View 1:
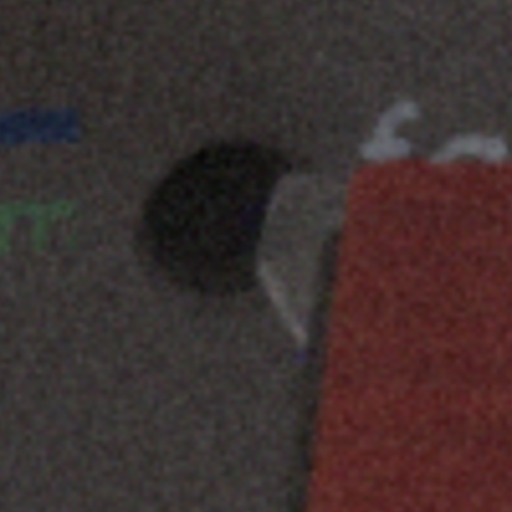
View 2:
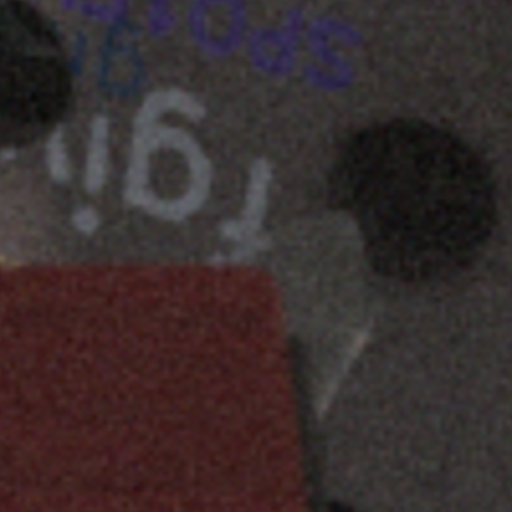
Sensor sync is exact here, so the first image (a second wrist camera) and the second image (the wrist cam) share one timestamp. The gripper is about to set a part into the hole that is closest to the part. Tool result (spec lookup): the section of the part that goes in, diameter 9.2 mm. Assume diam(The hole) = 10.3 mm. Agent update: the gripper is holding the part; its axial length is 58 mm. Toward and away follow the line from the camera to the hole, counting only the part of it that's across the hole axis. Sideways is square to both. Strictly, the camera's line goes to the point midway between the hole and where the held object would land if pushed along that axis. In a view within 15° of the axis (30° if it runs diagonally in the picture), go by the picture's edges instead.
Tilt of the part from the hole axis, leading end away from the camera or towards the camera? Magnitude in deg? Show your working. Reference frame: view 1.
If it were straight, the part would be seen about 32° from end-on
It's seen about 30° from end-on
Its back end leans 32 - 30 = 2° towards the camera, so its leading end points away from the camera
So: 2° away
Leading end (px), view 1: (292, 190)
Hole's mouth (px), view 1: (233, 227)
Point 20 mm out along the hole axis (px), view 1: (335, 396)
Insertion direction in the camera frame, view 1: [-0.37, -0.58, 0.73]
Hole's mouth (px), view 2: (405, 209)
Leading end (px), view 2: (340, 229)
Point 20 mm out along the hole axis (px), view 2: (298, 370)
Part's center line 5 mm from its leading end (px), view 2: (314, 269)
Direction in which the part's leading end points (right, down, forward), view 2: [0.36, -0.61, 0.71]
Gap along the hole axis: 0.2 mm
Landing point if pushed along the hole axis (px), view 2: (341, 227)
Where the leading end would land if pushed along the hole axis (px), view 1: (291, 189)
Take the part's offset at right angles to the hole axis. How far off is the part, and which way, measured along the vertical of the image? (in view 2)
1.8 mm toward the bottom
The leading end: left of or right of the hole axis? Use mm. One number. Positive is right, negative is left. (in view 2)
-3.7
